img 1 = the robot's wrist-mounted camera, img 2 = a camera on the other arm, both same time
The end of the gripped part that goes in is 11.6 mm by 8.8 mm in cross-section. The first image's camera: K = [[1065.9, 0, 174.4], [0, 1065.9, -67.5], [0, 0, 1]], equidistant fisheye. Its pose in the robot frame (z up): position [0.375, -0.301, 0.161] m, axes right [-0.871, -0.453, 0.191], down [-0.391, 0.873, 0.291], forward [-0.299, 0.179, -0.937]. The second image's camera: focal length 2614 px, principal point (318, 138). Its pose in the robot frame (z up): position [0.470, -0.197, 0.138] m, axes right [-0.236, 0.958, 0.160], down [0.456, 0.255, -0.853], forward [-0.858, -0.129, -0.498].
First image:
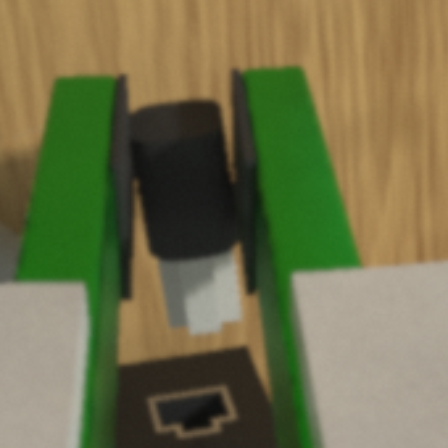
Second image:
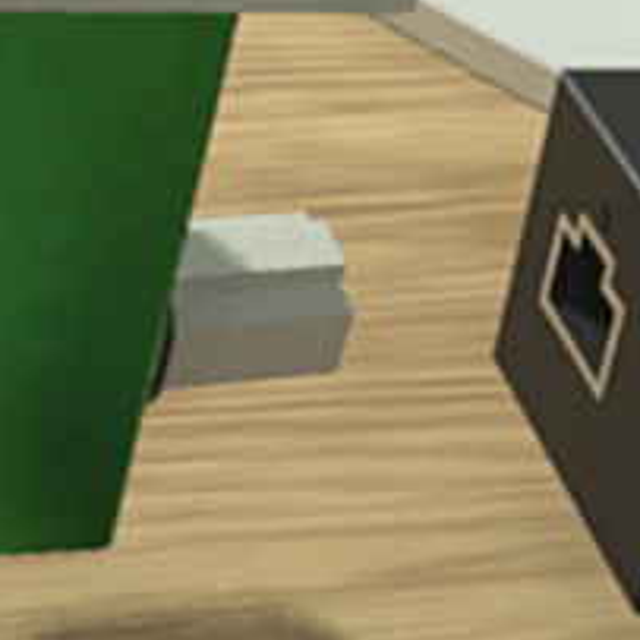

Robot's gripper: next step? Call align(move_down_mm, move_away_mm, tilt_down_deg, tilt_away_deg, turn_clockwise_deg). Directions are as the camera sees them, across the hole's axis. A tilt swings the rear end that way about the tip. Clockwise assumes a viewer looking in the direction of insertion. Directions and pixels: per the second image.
align(1.6, -2.4, -3, 4, -10)
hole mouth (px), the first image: (191, 408)
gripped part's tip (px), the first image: (205, 312)
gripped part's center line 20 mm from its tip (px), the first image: (189, 212)
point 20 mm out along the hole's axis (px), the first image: (187, 320)
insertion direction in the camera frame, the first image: [0.04, 0.95, 0.30]
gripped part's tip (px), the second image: (322, 291)
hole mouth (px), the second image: (581, 304)
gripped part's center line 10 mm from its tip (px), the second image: (204, 301)
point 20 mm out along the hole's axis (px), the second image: (346, 311)
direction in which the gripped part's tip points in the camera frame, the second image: [0.92, -0.06, 0.39]
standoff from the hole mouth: 21 mm
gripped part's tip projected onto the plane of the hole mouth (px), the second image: (568, 284)
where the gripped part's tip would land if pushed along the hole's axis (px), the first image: (208, 406)
